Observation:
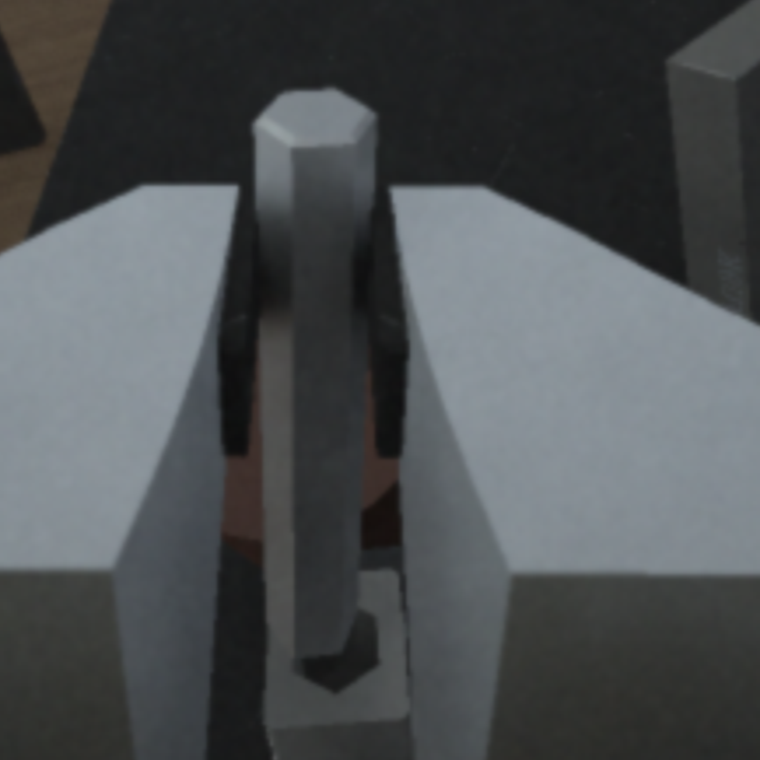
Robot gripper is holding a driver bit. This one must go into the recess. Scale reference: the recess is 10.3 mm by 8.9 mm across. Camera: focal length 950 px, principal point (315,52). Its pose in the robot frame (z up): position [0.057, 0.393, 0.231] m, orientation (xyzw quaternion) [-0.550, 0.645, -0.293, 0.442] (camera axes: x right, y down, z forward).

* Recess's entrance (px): (335,643)
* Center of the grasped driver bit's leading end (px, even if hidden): (312,619)
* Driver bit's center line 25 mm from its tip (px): (313,440)
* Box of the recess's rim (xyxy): [292, 599, 379, 691]
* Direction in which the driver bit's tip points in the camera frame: [-0.01, 0.91, 0.42]
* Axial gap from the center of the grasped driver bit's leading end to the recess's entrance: 4.4 mm
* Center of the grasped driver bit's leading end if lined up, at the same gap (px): (330,615)
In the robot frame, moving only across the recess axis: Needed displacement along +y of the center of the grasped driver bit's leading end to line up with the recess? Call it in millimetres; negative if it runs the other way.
-1.8
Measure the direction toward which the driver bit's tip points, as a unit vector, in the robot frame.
[-0.03, 0.25, -0.97]
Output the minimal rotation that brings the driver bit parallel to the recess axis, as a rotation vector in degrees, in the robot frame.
[-8, 0, 0]
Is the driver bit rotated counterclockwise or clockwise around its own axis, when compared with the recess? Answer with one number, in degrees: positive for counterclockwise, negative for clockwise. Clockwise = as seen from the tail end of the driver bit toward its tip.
-22
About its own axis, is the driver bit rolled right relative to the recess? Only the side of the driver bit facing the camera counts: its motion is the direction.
No
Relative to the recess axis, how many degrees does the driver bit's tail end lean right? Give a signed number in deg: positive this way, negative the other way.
8
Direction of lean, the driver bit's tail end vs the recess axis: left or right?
Right
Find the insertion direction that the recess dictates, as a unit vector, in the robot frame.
[-0.03, 0.12, -0.99]
